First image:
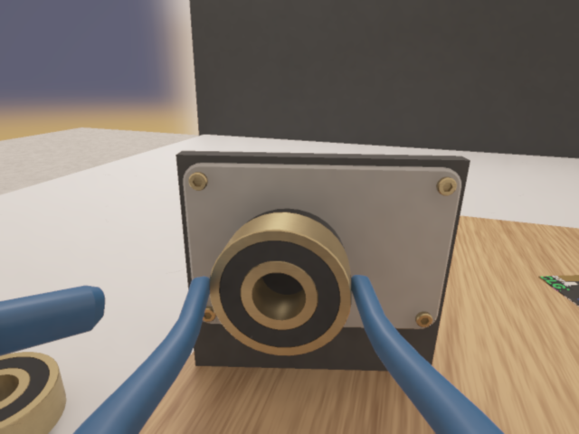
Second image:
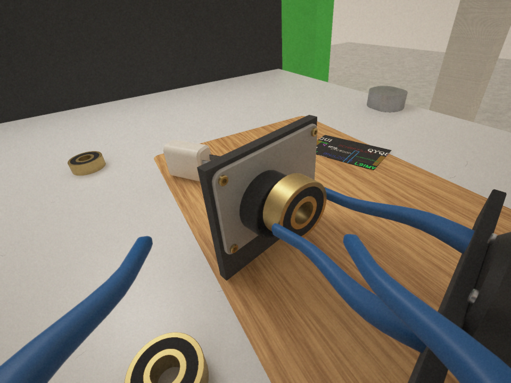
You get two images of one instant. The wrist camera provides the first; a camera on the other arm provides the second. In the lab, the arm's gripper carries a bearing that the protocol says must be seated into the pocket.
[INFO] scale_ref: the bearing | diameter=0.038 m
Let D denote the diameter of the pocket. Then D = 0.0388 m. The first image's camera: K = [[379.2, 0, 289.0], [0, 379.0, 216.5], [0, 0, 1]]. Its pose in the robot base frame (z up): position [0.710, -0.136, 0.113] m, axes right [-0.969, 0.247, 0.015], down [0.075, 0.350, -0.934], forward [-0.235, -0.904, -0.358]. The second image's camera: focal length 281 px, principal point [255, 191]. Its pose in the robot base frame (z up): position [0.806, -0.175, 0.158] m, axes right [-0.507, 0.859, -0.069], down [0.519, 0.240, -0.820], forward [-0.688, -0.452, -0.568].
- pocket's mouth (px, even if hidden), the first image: [285, 284]
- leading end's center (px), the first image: [285, 273]
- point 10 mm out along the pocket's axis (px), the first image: [284, 302]
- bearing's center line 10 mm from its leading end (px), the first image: [280, 290]
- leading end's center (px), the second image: [287, 203]
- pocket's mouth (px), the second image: [279, 209]
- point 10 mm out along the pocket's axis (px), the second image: [292, 215]
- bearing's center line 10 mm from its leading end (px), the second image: [300, 210]
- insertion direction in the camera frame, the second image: [-0.69, -0.37, 0.62]
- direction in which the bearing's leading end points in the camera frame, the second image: [-0.61, -0.39, 0.68]
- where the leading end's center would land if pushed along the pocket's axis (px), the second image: [279, 198]
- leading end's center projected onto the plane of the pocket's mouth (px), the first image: [286, 262]
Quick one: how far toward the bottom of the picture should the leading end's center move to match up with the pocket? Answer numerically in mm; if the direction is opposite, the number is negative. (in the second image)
5
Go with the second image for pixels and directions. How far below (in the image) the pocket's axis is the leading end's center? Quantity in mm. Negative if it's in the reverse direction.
-5
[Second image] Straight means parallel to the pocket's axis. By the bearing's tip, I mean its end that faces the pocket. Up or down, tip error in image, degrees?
Up 3°
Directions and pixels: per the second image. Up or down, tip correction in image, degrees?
Down 3°
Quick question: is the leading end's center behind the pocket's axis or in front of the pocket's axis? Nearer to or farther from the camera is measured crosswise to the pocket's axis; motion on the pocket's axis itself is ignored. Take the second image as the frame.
in front
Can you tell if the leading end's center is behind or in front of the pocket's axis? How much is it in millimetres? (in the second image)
in front, 6 mm
